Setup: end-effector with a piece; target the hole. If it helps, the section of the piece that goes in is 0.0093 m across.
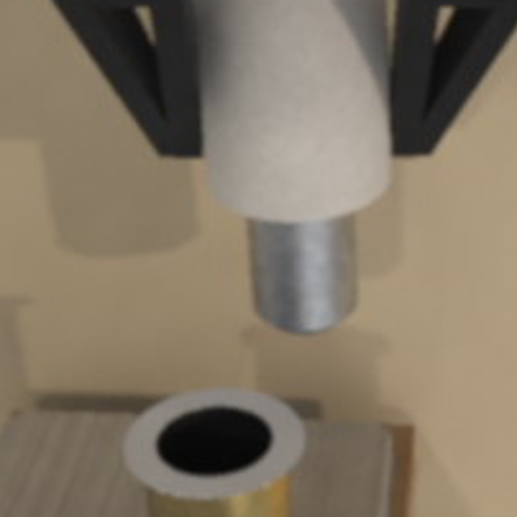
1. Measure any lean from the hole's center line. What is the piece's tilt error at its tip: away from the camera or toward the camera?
The tip is off by 2.1° away from the camera.

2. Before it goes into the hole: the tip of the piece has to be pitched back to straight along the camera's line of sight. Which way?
Toward the lens

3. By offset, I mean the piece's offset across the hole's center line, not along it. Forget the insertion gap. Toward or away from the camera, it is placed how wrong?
Too far away from the camera

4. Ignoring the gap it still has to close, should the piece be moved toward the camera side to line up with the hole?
Yes

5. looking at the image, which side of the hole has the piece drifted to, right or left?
right

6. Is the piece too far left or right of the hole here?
right

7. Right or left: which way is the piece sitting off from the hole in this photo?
right
